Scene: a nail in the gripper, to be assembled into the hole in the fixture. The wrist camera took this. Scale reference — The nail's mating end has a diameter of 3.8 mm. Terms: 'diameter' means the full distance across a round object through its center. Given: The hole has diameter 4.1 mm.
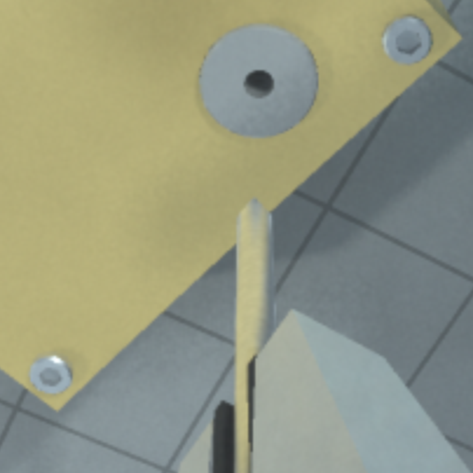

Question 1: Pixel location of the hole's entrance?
(259, 84)
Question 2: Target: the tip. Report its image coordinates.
(254, 199)
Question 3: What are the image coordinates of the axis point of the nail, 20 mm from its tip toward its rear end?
(255, 283)
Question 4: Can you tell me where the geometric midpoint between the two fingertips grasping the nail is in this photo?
(279, 404)
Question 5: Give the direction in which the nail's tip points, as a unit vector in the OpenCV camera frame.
[-0.06, -0.53, 0.85]
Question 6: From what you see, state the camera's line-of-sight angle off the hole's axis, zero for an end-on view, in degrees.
19
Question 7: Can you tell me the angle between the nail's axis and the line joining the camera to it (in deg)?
24
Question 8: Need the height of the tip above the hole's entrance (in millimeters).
33.2
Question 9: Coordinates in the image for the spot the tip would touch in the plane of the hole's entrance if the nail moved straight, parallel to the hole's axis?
(251, 99)
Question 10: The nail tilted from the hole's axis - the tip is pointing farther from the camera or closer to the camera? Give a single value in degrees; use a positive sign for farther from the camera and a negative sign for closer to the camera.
0
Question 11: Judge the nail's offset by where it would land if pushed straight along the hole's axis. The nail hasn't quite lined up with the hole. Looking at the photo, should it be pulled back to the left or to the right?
It should be pulled back to the right.
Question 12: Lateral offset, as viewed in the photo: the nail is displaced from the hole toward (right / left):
Left
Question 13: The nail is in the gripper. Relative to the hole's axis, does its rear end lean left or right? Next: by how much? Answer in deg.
1° left
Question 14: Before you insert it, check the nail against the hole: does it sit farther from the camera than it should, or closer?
Farther
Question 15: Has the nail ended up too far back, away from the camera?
Yes
